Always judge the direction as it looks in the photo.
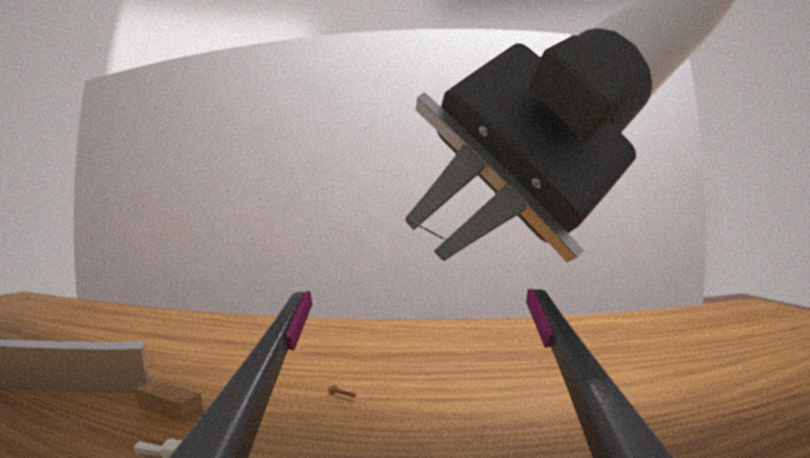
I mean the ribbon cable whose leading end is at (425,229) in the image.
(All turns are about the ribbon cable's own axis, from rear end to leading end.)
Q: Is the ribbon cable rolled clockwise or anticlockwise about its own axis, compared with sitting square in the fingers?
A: Anticlockwise
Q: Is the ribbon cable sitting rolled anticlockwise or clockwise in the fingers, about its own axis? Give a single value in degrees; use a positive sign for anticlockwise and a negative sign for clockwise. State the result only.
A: +18
